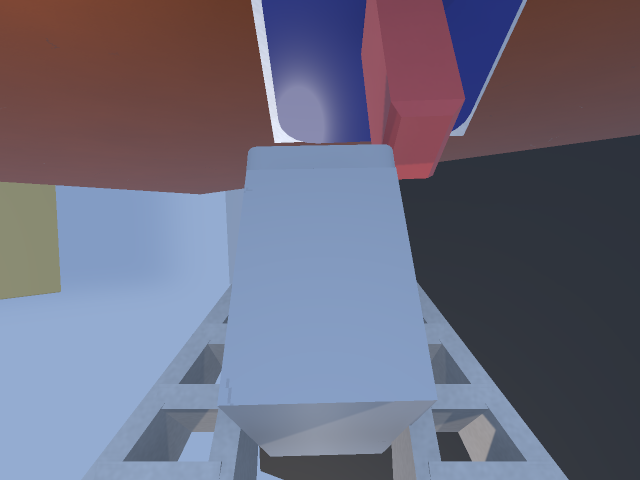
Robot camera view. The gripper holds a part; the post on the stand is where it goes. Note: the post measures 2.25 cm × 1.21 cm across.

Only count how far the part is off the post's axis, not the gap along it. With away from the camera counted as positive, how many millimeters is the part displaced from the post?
4.0 mm
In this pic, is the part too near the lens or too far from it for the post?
Too far
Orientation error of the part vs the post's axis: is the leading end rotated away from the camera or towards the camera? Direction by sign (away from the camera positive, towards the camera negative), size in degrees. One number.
8
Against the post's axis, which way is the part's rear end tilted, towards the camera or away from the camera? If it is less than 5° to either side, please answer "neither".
towards
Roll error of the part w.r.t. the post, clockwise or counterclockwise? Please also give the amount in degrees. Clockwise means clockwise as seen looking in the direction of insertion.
0°
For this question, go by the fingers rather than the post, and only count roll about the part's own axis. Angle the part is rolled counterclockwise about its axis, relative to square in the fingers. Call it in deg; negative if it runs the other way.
0
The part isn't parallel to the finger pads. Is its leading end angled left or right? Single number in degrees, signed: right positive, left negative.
-1
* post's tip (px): (415, 151)
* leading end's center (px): (321, 207)
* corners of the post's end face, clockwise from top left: (401, 117), (453, 115), (427, 178), (385, 179)
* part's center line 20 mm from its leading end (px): (323, 305)
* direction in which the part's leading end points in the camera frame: [-0.02, -0.85, 0.53]
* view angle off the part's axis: 54°
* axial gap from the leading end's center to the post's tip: 7.2 mm
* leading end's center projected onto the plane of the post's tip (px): (319, 175)
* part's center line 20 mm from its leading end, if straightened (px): (326, 310)
